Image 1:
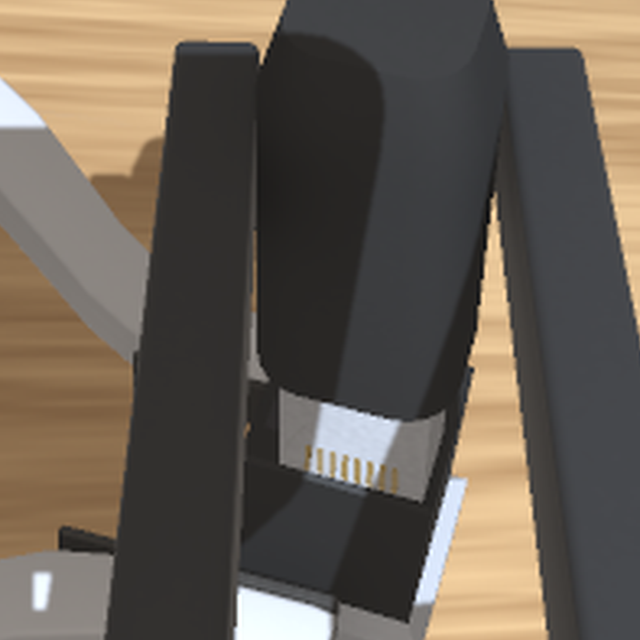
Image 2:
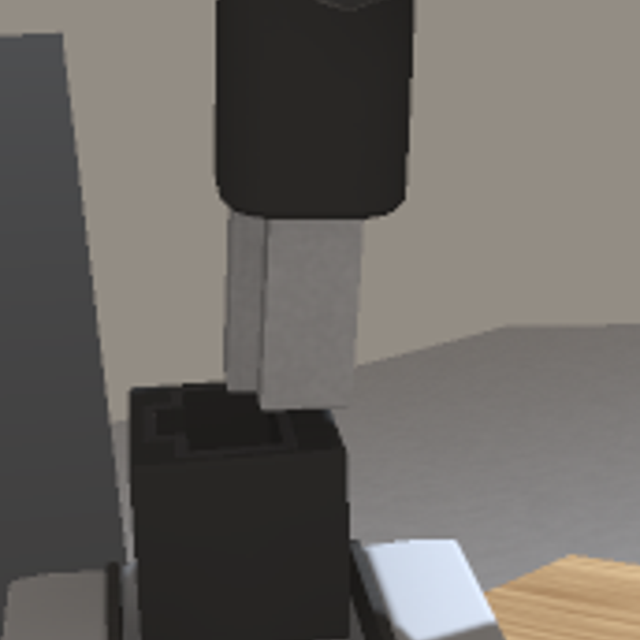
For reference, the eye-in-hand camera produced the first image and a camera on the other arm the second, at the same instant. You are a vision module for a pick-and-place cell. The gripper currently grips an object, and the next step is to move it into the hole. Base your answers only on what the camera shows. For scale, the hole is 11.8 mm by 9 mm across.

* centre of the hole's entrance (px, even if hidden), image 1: (359, 409)
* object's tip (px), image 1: (361, 449)
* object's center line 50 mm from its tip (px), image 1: (386, 12)
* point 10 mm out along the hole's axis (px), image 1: (373, 331)
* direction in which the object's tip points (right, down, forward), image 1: [-0.02, 0.70, 0.71]
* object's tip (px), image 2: (296, 378)
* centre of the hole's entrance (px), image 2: (230, 416)
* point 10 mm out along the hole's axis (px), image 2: (223, 292)
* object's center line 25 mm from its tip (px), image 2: (311, 56)
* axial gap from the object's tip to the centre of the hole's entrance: 2.1 mm
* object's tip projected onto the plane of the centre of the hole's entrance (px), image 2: (297, 404)
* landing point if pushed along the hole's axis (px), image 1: (358, 464)
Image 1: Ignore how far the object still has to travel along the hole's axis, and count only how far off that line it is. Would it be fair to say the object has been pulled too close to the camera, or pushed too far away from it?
pulled
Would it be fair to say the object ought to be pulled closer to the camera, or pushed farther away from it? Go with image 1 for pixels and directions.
pushed
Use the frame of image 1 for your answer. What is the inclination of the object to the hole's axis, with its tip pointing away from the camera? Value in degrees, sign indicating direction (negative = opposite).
4
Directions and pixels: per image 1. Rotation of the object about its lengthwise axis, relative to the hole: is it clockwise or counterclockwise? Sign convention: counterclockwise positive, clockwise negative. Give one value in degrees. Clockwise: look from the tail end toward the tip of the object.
0
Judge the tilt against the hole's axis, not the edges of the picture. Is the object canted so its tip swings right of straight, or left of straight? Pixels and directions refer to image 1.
Right
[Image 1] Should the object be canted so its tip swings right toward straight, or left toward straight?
Left
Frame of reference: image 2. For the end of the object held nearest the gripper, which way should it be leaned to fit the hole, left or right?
left
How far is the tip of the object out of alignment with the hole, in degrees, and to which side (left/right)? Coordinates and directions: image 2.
5 degrees, left
